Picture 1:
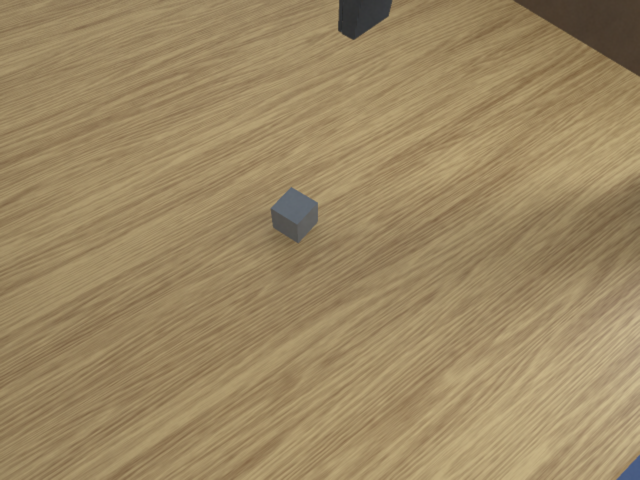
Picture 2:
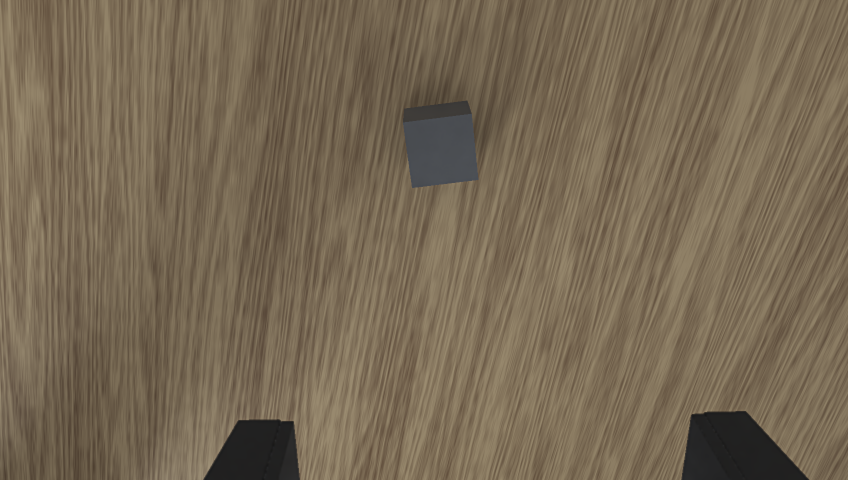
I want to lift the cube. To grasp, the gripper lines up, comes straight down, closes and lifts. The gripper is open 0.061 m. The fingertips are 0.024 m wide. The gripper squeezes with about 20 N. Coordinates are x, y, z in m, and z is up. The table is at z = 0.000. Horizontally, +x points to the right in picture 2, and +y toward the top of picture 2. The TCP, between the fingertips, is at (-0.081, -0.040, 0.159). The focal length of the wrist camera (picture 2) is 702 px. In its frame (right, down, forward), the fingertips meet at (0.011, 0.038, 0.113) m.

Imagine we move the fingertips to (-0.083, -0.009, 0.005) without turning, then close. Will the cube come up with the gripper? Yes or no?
Yes

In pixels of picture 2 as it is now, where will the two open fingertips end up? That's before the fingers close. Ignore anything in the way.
(358, 100) and (533, 97)

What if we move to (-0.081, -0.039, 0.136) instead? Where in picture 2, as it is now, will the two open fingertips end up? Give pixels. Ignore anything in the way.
(319, 386) and (639, 380)

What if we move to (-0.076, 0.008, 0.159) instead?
(315, 194) and (768, 186)

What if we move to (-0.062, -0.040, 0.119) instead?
(419, 348) and (704, 343)

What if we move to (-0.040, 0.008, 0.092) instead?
(516, 100) and (789, 95)

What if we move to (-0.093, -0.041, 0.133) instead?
(260, 388) and (572, 382)
